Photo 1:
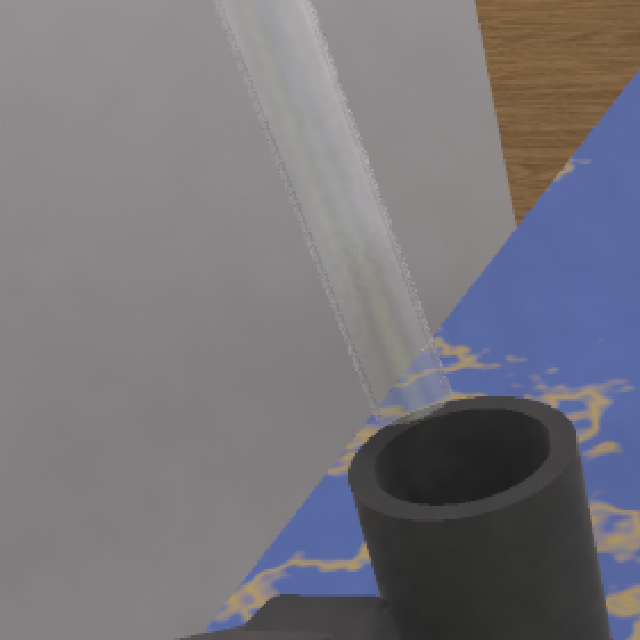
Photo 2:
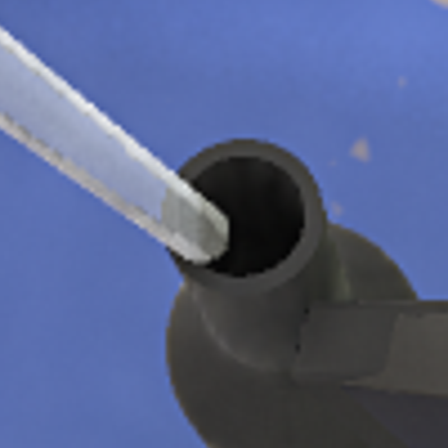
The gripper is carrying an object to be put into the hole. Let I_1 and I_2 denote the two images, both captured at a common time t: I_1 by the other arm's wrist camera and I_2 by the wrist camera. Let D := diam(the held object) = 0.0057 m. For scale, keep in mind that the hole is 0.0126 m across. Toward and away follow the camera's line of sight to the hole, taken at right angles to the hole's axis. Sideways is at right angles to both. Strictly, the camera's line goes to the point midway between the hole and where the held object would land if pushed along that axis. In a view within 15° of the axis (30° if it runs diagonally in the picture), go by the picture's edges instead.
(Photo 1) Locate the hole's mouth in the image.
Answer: (462, 454)
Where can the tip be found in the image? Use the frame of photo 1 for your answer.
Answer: (413, 404)
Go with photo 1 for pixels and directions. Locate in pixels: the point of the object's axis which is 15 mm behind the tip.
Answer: (338, 203)
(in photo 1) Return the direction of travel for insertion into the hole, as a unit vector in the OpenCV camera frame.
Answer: [0.13, 0.80, 0.58]
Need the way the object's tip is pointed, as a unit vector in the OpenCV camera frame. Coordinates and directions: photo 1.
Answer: [0.26, 0.82, 0.50]
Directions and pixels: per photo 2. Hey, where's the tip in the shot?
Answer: (200, 233)
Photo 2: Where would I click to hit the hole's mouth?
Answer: (241, 215)
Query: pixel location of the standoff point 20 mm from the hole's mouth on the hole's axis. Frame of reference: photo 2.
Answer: (213, 147)
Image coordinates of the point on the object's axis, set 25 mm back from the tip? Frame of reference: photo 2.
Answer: (129, 179)
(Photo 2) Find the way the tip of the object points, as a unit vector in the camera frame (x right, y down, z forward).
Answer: [0.10, 0.37, 0.93]
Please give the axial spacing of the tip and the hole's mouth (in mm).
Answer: 2.7
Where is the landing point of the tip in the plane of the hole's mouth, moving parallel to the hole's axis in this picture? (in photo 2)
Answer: (205, 241)
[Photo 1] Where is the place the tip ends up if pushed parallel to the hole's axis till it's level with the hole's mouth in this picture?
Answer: (421, 437)
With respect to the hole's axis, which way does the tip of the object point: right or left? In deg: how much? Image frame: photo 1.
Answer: 7° right
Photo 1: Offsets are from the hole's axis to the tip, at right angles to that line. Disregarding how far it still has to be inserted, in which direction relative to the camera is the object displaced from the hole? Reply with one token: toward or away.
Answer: away
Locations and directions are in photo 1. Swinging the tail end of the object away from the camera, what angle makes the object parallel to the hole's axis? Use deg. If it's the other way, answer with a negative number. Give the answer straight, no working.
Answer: -6
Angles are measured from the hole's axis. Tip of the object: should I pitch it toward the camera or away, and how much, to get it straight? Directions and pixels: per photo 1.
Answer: Away, 6°
